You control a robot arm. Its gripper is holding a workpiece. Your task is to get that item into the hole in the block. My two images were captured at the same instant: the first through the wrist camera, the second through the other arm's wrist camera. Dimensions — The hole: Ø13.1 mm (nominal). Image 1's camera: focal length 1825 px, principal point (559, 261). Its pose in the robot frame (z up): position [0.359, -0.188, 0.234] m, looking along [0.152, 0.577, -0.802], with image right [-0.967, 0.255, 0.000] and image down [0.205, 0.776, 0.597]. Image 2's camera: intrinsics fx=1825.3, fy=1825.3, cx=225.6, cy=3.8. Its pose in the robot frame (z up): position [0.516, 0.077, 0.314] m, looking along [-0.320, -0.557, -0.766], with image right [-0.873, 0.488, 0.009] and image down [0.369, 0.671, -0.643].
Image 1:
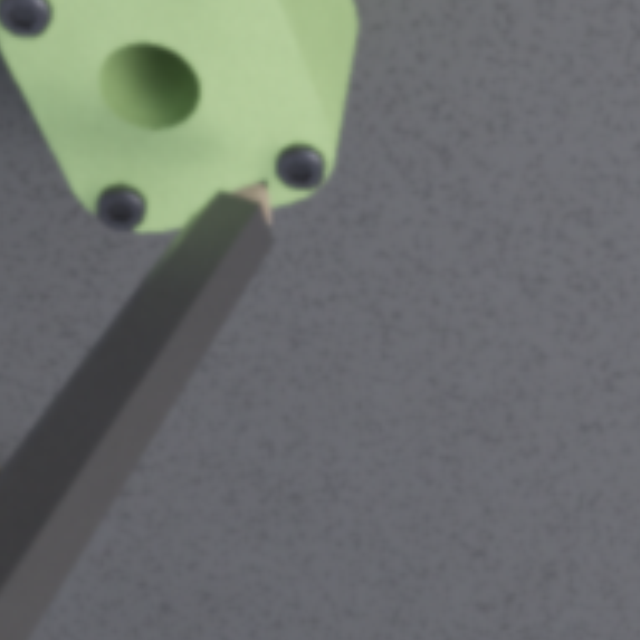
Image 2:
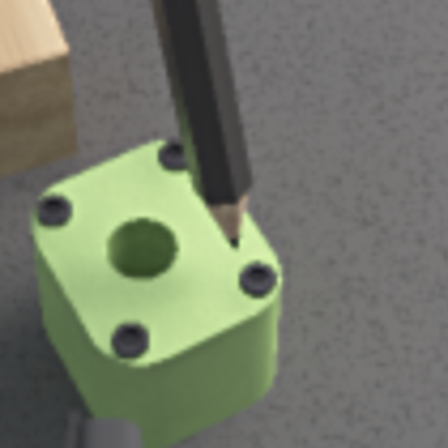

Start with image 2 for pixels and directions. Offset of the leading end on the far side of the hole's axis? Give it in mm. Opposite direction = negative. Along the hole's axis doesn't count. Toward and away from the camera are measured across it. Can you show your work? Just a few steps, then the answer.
Image 2: leading end at (235, 247), hole at (141, 248)
Image 1: leading end at (264, 183), hole at (149, 86)
Let g be the gap along the axis, d the offset away from image 2's camera, and s the offset to the right in image 2
s ≈ 16.6 mm
In image 2 it looks -0.7 mm out along the axis: 0.54 g + 0.84 d - 0.04 s = -0.7
In image 1 it looks 6.8 mm out along the axis: 0.55 g - 0.82 d - 0.15 s = 6.8
Solving: g = 8.6 mm, d = -5.6 mm
Answer: -5.6

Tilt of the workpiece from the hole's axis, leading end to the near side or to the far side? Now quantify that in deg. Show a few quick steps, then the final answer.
If it were straight, the workpiece would be seen about 32° from end-on
It's seen about 44° from end-on
Its tail end leans 44 - 32 = 12° to the far side, so its leading end points to the near side
Answer: 12 degrees to the near side

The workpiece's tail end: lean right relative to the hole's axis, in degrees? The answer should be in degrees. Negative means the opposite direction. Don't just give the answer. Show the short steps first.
Leading end at (235, 247)
50 mm back along its center line: (190, 30)
If it were straight, that would be at (239, 71)
The difference has a component of 47.7 px left
At about 6.42 px/mm, that's 47.7 / 6.42 = 7.4 mm
Its tail end leans asin(7.4 / 50) = 9° that way, so its leading end points right
Answer: -9

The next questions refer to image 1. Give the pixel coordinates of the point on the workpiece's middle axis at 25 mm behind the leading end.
(210, 262)

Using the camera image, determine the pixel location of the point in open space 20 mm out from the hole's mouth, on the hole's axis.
(119, 174)

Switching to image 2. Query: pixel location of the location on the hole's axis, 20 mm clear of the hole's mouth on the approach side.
(138, 185)

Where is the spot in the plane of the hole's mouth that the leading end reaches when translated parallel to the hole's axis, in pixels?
(234, 273)

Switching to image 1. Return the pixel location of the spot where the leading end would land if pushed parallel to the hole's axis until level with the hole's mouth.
(272, 146)

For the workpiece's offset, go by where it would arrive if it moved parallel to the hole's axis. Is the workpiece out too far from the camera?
Yes

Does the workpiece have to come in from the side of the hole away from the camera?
Yes
